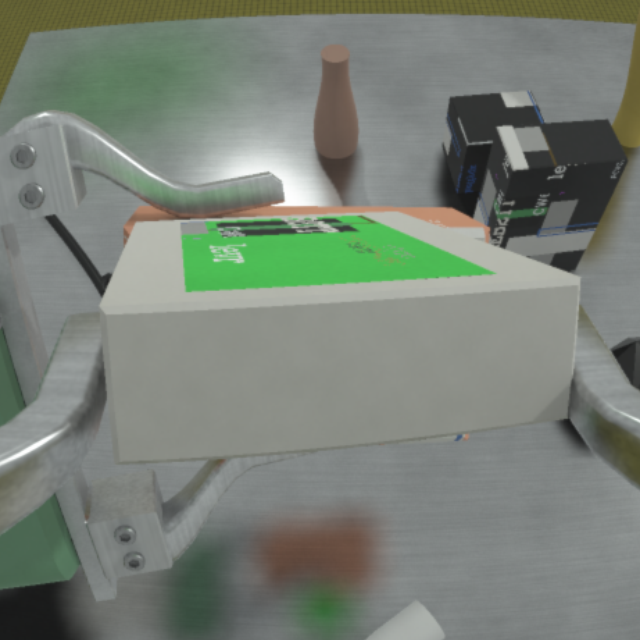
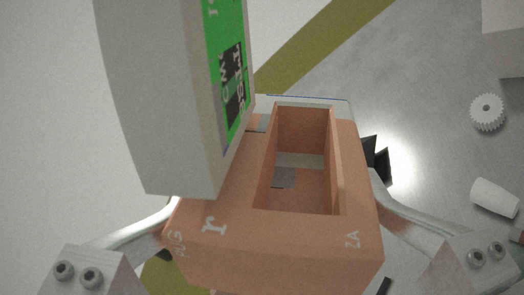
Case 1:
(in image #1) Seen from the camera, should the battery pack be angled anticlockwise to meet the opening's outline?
No
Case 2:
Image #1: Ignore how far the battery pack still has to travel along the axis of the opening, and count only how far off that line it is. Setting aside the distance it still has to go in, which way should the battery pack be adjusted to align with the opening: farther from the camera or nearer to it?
Farther
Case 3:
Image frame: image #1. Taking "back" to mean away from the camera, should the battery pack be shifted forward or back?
back
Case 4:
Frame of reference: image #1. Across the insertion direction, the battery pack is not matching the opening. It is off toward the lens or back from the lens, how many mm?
Toward the lens, 26.5 mm.
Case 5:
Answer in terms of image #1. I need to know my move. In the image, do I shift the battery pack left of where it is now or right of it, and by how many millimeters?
Right of it, 2.1 mm
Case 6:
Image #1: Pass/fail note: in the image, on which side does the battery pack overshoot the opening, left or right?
Left
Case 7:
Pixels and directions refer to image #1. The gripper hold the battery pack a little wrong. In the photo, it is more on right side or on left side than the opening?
Left side
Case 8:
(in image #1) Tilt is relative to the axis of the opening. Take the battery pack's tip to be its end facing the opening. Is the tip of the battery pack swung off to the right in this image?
No.
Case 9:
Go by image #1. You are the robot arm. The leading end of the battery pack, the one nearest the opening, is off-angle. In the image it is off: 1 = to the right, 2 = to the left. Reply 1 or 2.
2
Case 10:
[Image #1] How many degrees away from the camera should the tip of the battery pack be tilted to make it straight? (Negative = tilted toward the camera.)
-2°
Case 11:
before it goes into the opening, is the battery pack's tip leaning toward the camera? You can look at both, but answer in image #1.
no
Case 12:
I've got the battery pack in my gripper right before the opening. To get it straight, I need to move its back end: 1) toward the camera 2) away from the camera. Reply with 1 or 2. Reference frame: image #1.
2
